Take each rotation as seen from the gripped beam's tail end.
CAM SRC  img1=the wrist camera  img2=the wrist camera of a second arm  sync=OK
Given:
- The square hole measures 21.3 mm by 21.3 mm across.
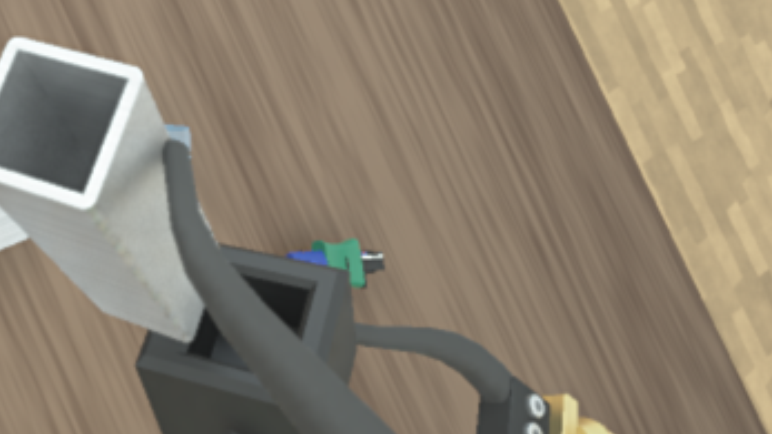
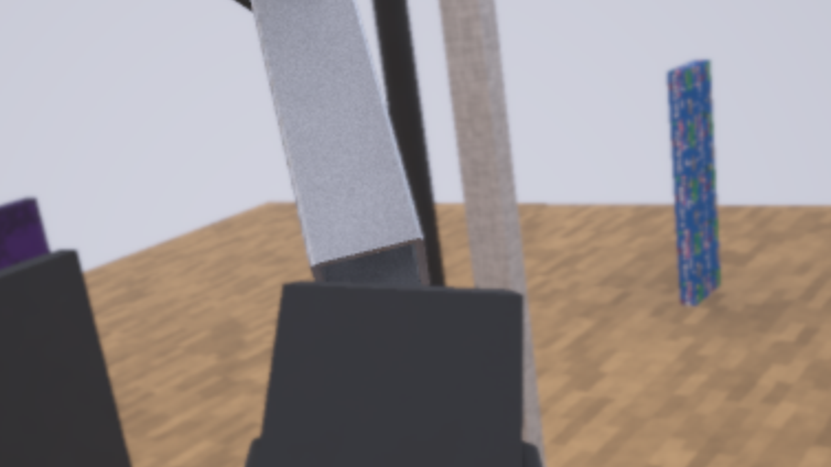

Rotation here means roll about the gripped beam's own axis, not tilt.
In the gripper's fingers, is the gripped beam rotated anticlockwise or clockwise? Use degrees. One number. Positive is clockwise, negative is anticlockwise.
+20

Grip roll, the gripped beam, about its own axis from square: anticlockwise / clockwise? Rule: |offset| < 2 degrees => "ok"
clockwise
